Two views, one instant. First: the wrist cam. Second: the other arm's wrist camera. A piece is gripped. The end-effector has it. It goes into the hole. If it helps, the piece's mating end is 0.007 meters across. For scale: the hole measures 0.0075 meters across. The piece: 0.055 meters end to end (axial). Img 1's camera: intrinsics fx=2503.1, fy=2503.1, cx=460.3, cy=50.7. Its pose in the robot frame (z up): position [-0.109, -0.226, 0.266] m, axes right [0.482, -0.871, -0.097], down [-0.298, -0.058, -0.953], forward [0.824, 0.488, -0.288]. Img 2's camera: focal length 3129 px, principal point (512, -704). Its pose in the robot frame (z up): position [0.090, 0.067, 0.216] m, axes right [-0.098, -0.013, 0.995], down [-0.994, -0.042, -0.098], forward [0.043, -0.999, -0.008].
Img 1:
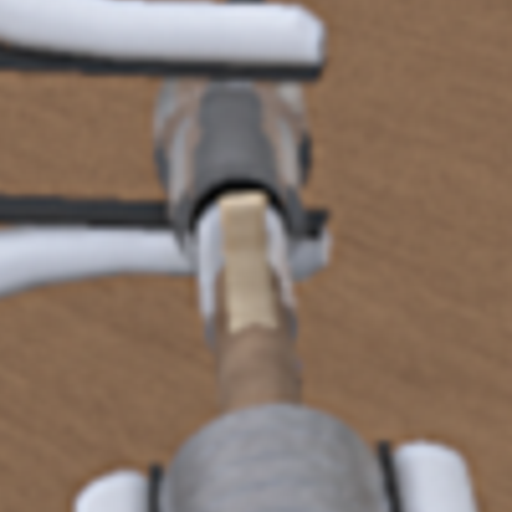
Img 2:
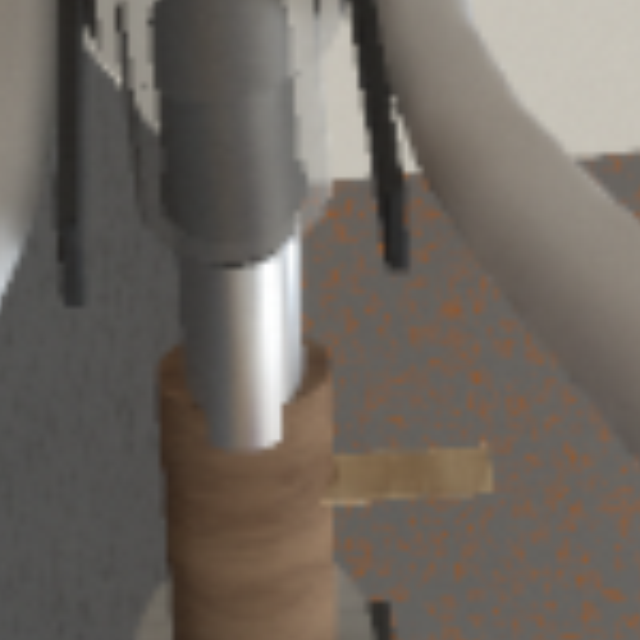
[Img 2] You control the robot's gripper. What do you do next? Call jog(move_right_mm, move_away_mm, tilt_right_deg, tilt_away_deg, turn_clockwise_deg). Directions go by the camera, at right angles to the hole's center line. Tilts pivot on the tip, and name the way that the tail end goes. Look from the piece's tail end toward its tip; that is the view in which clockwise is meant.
jog(0.0, 0.0, 2, -1, 0)
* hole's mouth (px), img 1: (239, 222)
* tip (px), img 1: (240, 235)
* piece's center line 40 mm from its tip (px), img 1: (272, 500)
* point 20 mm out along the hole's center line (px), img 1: (247, 331)
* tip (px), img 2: (237, 220)
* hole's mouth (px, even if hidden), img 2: (233, 185)
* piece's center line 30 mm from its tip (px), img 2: (250, 545)
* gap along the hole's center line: 2.8 mm
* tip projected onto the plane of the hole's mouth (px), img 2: (234, 185)
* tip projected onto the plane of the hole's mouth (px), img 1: (238, 221)
